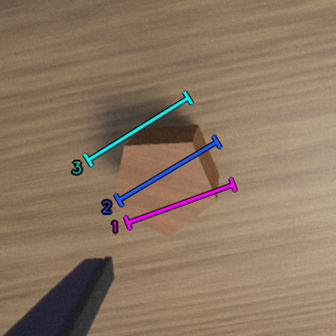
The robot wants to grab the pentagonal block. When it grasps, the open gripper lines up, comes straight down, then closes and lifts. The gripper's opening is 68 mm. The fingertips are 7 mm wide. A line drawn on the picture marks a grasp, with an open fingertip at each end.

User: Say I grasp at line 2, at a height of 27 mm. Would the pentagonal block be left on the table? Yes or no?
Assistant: No
